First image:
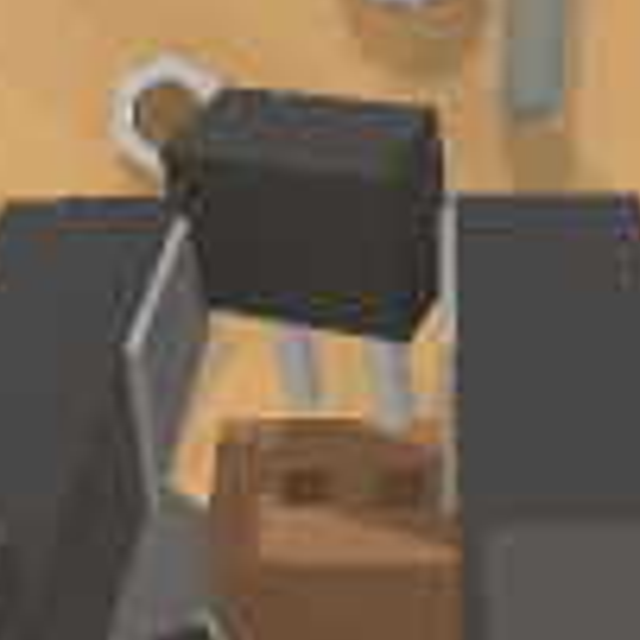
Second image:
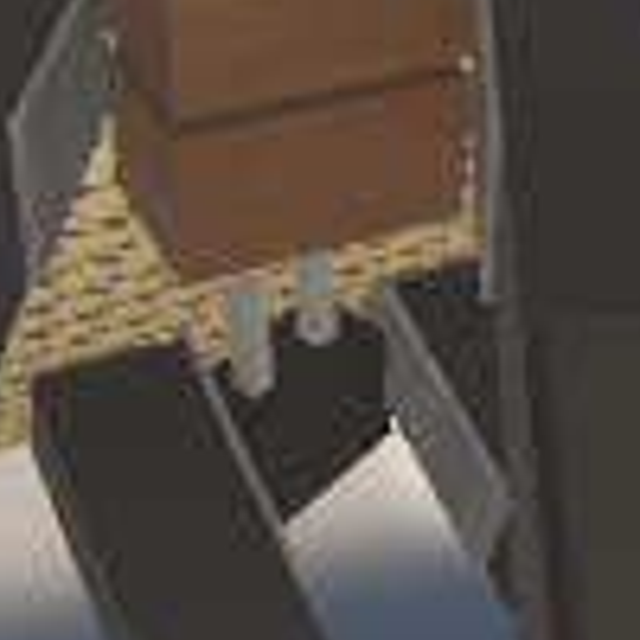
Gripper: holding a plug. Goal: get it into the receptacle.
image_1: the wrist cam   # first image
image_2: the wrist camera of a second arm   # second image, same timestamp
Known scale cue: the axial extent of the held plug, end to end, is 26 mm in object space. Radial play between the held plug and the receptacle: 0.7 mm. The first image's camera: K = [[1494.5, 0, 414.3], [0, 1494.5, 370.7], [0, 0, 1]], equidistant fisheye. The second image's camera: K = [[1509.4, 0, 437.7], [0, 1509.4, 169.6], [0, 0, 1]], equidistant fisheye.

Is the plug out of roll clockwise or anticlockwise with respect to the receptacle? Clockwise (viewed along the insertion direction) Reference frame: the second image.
Clockwise
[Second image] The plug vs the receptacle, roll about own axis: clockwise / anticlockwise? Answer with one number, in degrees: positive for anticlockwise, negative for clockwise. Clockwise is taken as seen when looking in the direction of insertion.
-22
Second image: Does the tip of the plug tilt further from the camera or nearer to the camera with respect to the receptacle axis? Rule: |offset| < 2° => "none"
Nearer
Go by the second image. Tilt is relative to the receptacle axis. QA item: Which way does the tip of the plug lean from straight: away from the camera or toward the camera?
The tip leans 7° toward the camera.
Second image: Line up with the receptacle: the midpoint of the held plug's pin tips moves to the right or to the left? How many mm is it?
Right, 1 mm
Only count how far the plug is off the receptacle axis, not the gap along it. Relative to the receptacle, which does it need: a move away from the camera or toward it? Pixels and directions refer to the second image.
toward
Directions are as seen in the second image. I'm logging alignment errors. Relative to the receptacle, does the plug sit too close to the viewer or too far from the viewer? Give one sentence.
It sits too far from the viewer.
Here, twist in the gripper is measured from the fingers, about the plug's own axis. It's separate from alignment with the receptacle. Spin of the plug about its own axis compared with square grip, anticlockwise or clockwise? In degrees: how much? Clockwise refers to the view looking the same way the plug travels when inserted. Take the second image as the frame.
Clockwise, 22°
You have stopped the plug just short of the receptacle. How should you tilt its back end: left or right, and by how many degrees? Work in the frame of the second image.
Left, 3°
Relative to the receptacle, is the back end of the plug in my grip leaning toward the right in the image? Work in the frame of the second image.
Yes
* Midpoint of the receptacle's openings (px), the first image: [353, 483]
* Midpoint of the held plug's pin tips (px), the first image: [350, 409]
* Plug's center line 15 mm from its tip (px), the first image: [320, 254]
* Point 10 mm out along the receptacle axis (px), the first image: [347, 399]
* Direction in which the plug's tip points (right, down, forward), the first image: [0.12, 0.76, 0.64]
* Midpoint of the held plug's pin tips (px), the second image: [277, 261]
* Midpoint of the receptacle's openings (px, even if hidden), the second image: [286, 203]
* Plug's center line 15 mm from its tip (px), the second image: [289, 385]
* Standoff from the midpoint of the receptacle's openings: 7 mm
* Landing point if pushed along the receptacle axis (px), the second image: [276, 191]
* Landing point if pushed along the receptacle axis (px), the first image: [354, 465]
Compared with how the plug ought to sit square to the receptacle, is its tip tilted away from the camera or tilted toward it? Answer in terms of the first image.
Toward it
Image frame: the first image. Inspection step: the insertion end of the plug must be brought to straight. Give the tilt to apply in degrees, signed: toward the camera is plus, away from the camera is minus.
-6°
